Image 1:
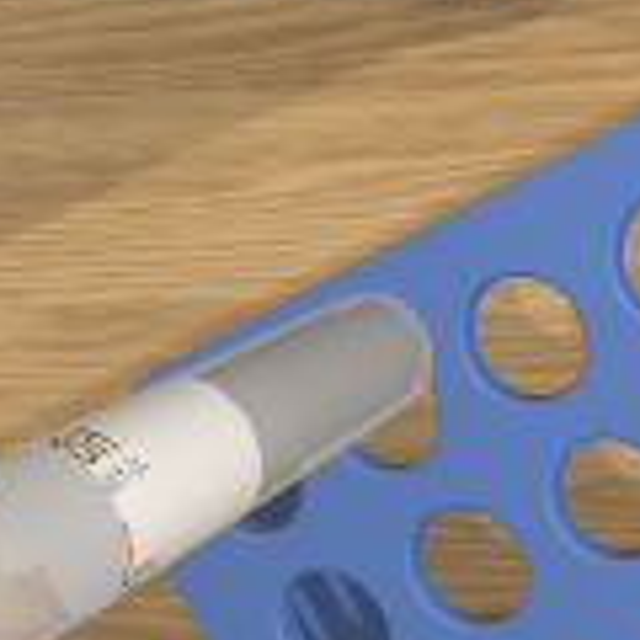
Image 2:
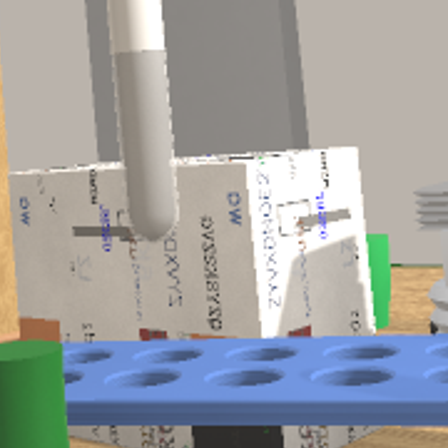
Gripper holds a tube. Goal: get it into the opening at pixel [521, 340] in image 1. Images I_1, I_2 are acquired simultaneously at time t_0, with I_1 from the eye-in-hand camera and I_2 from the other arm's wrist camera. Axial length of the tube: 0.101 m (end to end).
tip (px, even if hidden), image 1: (393, 342)
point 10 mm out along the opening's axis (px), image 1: (496, 357)
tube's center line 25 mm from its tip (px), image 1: (305, 391)
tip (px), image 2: (154, 241)
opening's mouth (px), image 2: (168, 354)
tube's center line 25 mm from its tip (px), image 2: (146, 147)
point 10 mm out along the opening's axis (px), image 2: (165, 315)
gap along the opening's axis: 28 mm
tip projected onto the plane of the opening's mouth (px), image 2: (163, 348)
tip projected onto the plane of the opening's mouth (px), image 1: (472, 297)

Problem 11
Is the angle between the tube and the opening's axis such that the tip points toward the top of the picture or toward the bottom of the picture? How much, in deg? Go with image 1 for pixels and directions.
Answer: 0°

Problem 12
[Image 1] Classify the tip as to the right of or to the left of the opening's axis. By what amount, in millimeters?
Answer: left, 7 mm

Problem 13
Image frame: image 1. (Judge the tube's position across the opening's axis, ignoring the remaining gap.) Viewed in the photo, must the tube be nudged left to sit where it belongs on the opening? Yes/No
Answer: No

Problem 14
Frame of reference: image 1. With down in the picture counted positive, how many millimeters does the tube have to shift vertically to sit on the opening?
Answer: 5 mm
